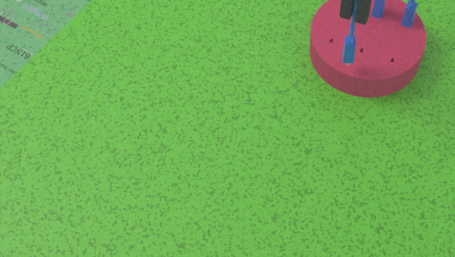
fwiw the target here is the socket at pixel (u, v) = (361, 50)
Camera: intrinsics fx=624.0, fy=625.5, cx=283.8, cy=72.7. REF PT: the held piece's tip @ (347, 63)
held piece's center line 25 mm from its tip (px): (349, 45)
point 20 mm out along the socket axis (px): (364, 36)
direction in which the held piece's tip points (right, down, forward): [0.00, 0.58, 0.81]
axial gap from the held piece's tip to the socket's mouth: 9.4 mm
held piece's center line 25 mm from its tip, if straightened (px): (349, 45)
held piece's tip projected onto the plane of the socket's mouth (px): (346, 70)
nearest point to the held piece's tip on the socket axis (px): (362, 43)

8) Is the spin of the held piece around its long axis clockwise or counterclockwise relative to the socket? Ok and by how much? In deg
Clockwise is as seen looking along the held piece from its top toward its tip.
Hard to tell from this view: somewhere between 31 degrees clockwise and 31 degrees counterclockwise. A closer look or another angle would help.

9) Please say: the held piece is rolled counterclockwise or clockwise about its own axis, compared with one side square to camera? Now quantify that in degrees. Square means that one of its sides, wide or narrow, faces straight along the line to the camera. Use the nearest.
Hard to tell from this view: somewhere between 32 degrees clockwise and 30 degrees counterclockwise. I'd look again from closer, or from another side.

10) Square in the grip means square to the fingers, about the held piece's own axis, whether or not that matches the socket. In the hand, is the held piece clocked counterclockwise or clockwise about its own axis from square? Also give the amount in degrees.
Hard to tell from this view: somewhere between 6 degrees clockwise and 56 degrees counterclockwise. A closer look or another angle would help.

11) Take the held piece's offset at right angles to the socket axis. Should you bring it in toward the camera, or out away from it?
Out away from it

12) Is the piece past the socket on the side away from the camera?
No

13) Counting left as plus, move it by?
-10.5 mm
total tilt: 0 degrees
